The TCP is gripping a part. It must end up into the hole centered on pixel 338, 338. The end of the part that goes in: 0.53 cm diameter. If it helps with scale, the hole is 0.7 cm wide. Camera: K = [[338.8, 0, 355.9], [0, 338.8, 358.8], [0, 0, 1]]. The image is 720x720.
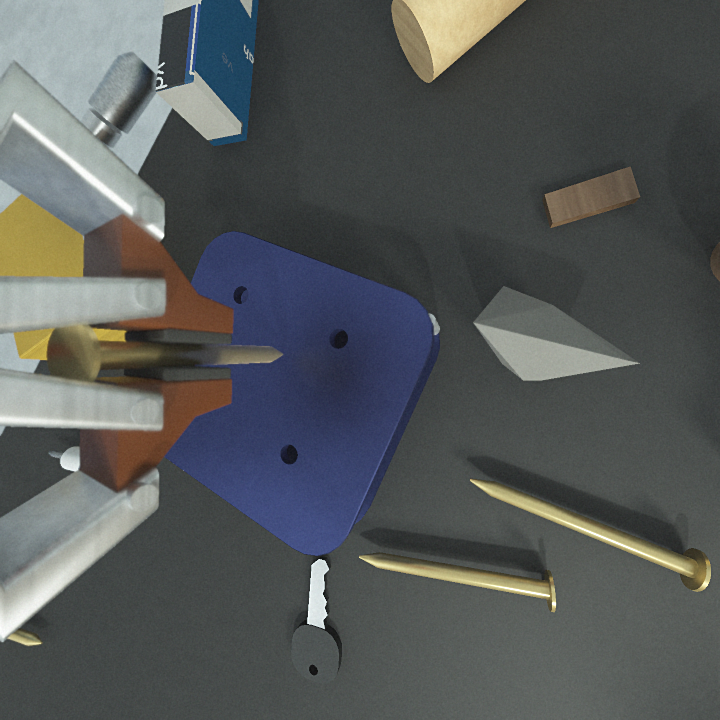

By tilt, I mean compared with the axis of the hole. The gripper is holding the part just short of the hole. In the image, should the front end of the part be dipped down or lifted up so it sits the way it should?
down
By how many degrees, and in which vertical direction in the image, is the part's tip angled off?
4.7° up
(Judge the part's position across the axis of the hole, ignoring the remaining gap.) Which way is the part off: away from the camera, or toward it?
away
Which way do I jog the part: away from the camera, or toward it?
toward
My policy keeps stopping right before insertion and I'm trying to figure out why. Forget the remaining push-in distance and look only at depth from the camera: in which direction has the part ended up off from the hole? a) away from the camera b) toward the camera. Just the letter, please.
a
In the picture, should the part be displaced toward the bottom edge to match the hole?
No
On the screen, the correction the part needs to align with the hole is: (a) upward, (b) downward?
(a) upward
